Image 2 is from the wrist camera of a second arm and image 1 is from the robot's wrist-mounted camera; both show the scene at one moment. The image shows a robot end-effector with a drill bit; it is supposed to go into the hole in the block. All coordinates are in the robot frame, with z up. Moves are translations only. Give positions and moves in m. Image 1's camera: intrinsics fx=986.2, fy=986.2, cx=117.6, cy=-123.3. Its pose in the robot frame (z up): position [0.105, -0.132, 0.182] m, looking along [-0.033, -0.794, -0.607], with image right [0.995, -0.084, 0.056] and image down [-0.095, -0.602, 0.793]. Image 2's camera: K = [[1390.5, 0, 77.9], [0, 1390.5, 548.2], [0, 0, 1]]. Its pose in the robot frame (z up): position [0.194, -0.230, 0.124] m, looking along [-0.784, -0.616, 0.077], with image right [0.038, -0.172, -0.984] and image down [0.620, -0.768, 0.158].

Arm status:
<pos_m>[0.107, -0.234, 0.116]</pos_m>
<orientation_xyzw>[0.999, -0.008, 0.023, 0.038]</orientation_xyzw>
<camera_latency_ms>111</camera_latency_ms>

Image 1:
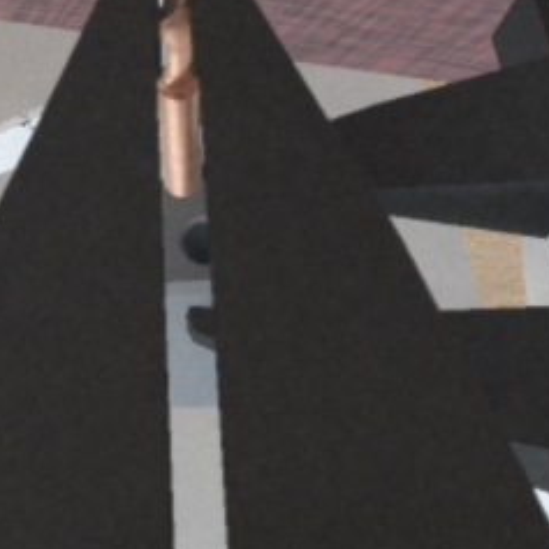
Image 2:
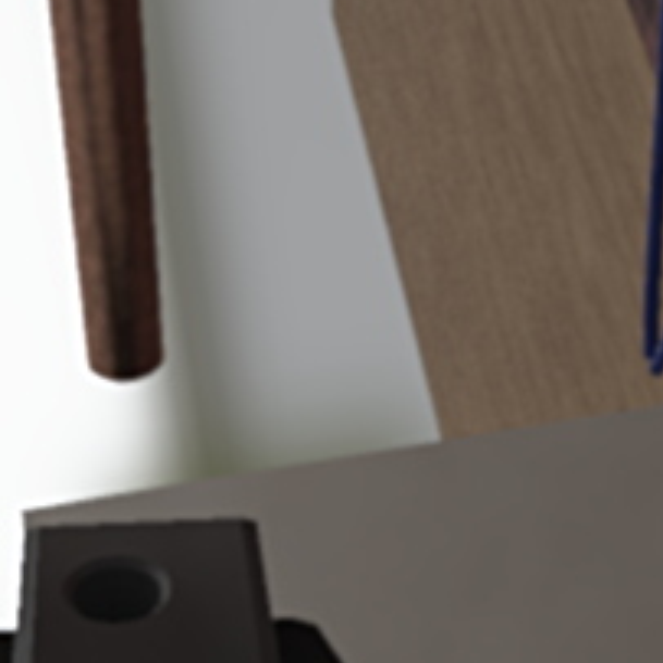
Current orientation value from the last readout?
[0.999, -0.008, 0.023, 0.038]
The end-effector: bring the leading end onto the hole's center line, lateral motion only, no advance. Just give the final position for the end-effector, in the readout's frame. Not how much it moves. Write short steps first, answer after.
Now at [0.107, -0.234, 0.116]
Move by [0.002, 0.000, 0.002]
x: 0.107 + 0.002 = 0.109
y: -0.234 + 0.000 = -0.234
z: 0.116 + 0.002 = 0.118
So: [0.109, -0.234, 0.118]
